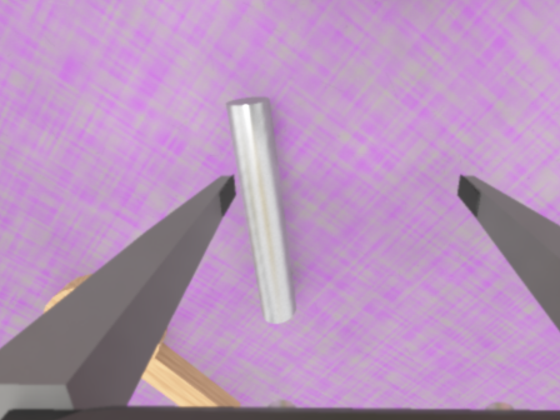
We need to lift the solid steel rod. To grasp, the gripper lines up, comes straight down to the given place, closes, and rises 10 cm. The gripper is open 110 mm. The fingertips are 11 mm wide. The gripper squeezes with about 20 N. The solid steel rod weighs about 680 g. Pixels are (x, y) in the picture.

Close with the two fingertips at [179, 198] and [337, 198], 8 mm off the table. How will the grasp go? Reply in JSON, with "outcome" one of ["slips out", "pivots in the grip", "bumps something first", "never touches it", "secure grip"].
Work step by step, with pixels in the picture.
Way in: clear.
The fingers overlap it by 18 mm from their tips.
Width at the pads: 27 mm
Once gripped, the pads press on it about 5° from head-on.
Weight: about 680 g
Center of mass: [265, 216], 12 mm horizontally from the middle of where it's gripped
The pads can hold that.
Answer: {"outcome": "secure grip"}
